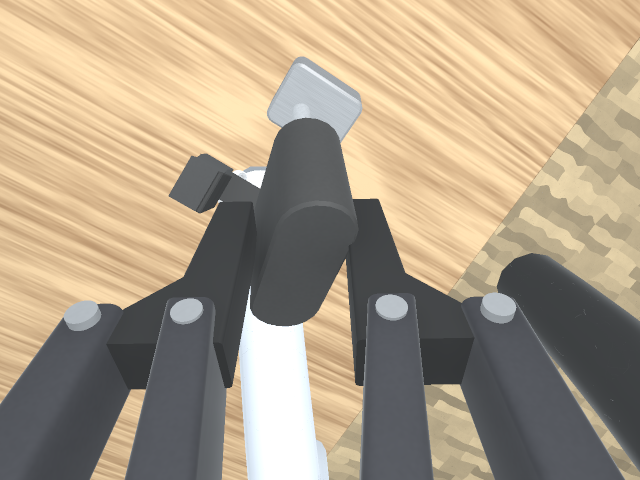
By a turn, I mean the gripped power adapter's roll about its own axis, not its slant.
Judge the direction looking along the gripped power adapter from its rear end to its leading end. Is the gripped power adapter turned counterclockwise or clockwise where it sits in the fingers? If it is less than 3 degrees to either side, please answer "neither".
clockwise

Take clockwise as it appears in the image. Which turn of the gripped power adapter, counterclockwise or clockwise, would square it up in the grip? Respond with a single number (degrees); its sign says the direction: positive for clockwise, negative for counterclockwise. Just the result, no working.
-19.4

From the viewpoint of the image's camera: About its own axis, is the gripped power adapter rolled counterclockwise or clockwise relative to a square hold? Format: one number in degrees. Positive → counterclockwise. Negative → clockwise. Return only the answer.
-19.4

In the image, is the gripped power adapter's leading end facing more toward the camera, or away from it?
away

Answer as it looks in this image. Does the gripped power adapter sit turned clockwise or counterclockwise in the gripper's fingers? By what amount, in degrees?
clockwise, 19.4 degrees
